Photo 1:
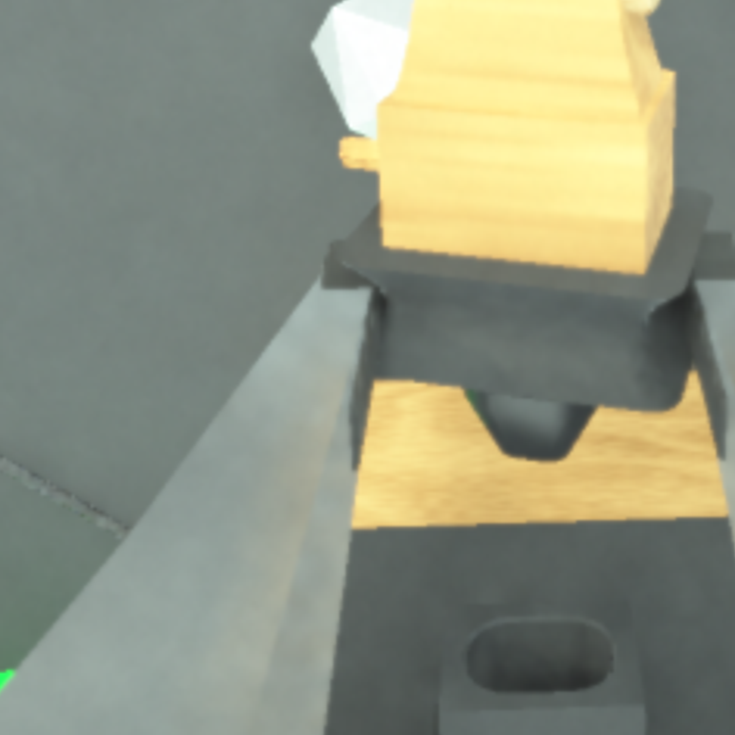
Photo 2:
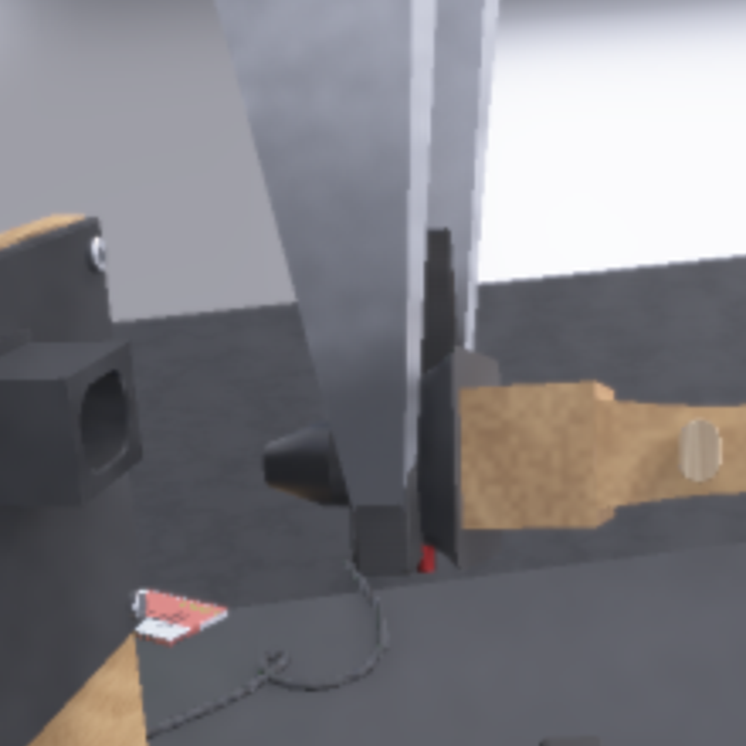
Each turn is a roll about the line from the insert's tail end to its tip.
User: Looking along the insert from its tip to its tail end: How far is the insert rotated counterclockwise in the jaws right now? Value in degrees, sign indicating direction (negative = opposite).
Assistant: 16
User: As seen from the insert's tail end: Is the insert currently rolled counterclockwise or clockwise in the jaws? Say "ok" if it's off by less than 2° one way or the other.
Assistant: clockwise
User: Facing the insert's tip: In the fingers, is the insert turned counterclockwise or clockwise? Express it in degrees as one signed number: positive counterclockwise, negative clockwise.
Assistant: 16
